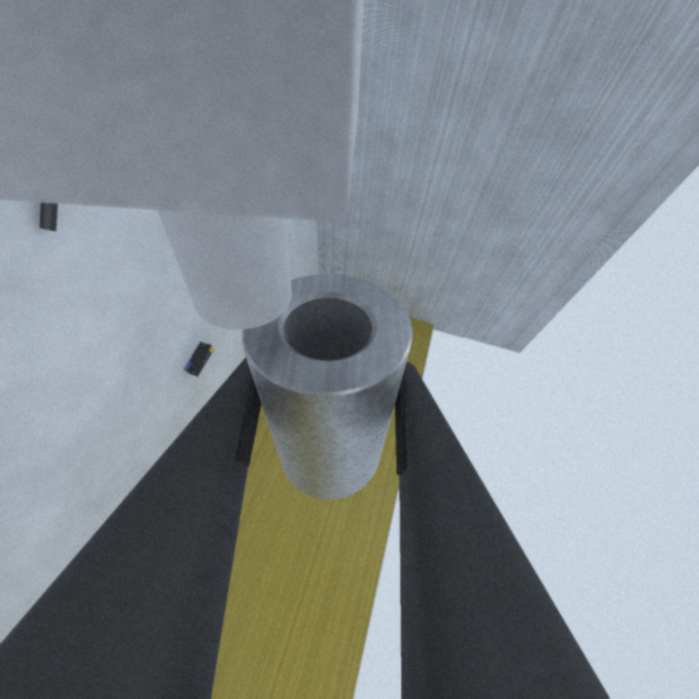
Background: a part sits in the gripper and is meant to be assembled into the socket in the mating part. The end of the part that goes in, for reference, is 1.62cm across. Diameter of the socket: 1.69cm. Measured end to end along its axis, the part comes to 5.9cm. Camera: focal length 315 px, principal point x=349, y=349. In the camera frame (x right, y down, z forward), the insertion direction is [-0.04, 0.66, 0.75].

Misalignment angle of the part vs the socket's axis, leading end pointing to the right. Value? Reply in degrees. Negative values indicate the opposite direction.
-1
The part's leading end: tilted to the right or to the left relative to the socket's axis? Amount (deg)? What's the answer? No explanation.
left, 1°
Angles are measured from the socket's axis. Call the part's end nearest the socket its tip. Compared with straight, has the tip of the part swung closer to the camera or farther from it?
closer
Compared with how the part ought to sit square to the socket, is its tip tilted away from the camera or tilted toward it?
Toward it
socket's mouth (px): x=328, y=322
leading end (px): x=245, y=300
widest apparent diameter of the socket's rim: 89 px
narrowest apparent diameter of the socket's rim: 62 px
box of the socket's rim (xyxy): [283, 294, 372, 357]
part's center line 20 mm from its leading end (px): x=216, y=175
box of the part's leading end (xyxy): [198, 275, 290, 329]
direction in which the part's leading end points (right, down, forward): [-0.05, 0.69, 0.72]
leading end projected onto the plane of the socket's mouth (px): x=251, y=321
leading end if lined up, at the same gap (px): x=327, y=301
